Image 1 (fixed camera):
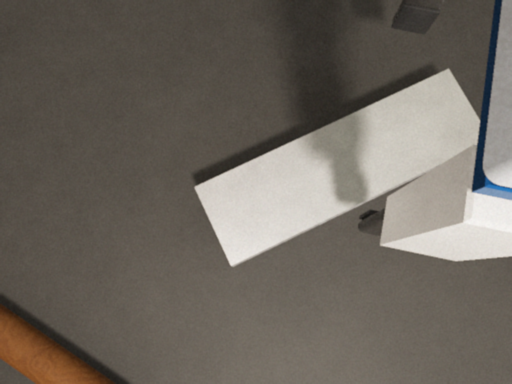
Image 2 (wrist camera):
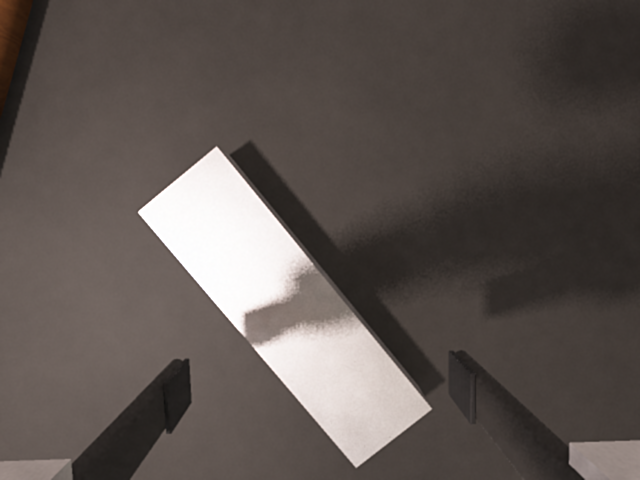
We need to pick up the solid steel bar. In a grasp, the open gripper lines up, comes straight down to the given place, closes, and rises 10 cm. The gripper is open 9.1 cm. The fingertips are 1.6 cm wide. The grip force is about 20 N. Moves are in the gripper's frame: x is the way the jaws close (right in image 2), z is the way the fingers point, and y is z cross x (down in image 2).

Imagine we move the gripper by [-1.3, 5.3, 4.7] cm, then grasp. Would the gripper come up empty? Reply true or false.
true
